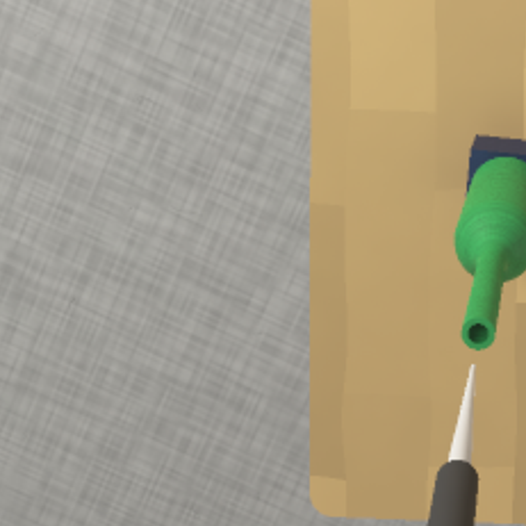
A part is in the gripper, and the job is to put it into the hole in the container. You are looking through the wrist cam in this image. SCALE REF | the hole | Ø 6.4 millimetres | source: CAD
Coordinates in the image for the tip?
[473, 366]

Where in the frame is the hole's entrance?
[478, 333]

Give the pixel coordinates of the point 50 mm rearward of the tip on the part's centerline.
[459, 468]

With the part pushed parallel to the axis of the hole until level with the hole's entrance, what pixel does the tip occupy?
[476, 350]

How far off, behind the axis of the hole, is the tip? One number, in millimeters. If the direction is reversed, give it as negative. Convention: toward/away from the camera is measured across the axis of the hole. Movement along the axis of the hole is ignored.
5.1

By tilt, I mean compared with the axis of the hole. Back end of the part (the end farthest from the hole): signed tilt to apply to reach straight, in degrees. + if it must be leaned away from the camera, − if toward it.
2.1°

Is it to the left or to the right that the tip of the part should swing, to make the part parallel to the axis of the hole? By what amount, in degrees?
Right, 1.3°

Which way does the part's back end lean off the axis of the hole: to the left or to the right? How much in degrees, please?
Right, 1.3°

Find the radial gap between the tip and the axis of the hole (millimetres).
5.1 mm
